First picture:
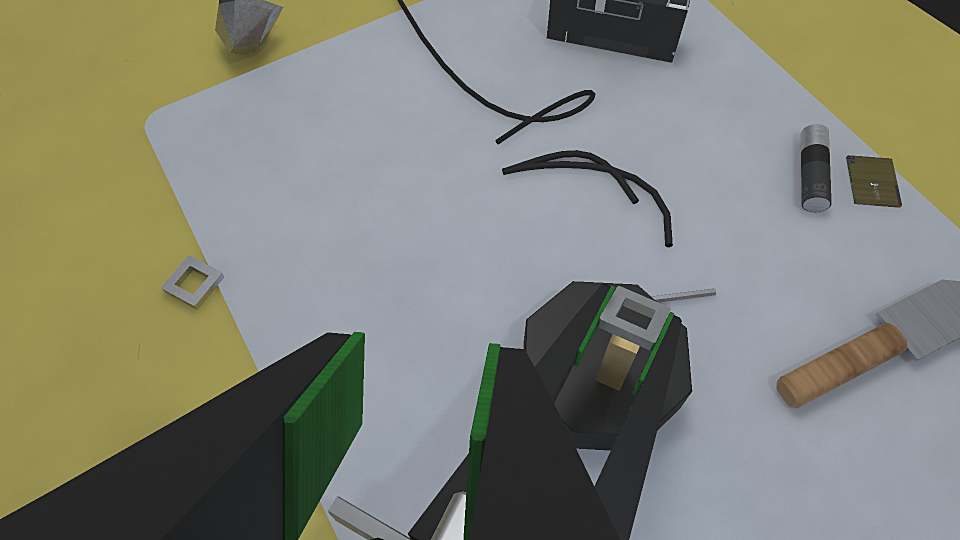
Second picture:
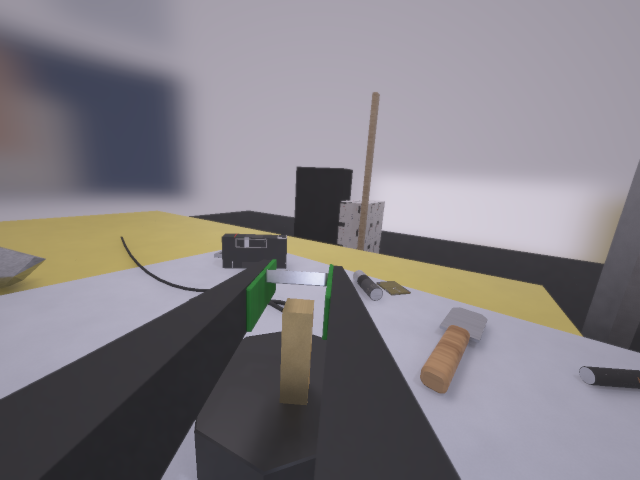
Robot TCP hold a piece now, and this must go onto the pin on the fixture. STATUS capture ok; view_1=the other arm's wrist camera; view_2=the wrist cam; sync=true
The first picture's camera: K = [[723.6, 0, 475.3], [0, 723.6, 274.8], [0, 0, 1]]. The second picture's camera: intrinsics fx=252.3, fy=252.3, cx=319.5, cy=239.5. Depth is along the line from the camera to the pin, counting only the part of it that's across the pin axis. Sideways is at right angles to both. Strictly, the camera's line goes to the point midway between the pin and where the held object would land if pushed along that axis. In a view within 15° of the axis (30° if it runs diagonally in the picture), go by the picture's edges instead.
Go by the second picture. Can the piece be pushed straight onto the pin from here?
Not yet. Swing the piece's tail end 20 degrees closer to the camera, pivoting on its lower end. Twist it 2 degrees counterclockwise, as seen from its tail end. Move the piece 2.2 mm closer to the camera. Then push it straight on.

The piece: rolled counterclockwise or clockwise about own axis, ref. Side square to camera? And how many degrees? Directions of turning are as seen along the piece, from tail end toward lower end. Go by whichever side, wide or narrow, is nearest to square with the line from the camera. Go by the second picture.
Clockwise, 8 degrees
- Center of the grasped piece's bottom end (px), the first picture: [632, 321]
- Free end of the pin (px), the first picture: [627, 335]
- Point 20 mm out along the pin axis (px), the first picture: [637, 313]
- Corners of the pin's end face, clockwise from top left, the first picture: [619, 318], [646, 329], [636, 353], [609, 342]
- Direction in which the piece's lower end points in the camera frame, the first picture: [-0.13, 0.74, 0.66]
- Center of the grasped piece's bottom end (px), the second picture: [299, 283]
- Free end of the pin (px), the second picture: [299, 305]
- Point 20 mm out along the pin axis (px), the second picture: [301, 256]
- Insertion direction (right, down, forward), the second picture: [-0.06, 0.97, 0.23]
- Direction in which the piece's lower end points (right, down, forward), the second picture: [-0.06, 0.99, -0.12]
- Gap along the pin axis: 8.4 mm
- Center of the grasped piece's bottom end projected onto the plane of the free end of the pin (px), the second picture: [298, 302]
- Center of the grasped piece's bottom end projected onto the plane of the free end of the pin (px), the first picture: [628, 331]
